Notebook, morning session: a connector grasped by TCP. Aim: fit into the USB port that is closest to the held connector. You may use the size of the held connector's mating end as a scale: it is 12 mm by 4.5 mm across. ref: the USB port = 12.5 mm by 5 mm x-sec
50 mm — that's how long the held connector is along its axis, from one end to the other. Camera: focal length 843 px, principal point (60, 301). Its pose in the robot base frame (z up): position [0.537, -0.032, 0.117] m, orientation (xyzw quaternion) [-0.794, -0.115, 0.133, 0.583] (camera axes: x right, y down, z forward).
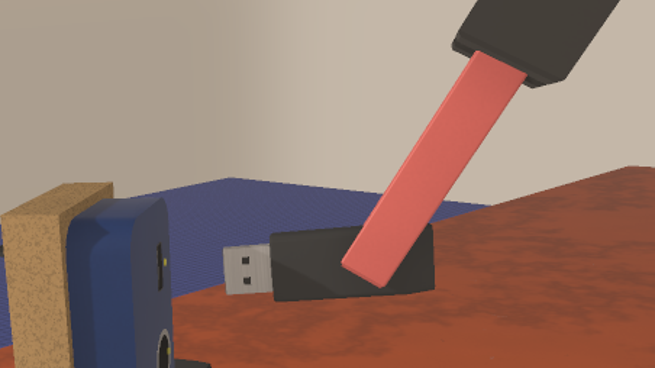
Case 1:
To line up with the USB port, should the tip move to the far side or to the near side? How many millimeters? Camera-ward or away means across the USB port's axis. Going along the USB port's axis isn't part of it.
far side, 1 mm
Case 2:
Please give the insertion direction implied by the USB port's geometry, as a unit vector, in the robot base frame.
[-1.00, 0.00, 0.00]
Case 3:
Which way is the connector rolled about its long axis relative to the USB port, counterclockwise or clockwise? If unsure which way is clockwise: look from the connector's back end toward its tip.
clockwise
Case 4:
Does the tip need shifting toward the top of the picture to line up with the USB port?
yes
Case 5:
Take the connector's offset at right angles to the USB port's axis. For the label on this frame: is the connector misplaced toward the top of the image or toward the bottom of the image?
Bottom
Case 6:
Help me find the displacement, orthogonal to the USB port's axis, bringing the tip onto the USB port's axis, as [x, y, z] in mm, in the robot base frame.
[0.0, 0.8, 0.6]
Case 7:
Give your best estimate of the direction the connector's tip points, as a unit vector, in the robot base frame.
[-0.99, -0.10, -0.06]
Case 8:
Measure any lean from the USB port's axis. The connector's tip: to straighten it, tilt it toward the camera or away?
Away, by 4.3°.
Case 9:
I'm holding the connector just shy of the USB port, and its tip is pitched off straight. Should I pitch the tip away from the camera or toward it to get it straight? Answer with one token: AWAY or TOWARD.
AWAY
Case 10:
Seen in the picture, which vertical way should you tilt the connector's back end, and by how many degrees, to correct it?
Down, 5.0°
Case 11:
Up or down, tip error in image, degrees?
Down 5.0°
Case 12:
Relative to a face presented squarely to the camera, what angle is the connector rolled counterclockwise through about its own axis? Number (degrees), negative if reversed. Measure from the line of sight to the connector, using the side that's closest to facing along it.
+9.0
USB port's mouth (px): (159, 267)
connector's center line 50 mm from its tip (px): (431, 256)
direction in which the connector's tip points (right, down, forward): [-0.96, 0.06, 0.27]
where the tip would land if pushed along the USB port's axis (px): (159, 270)
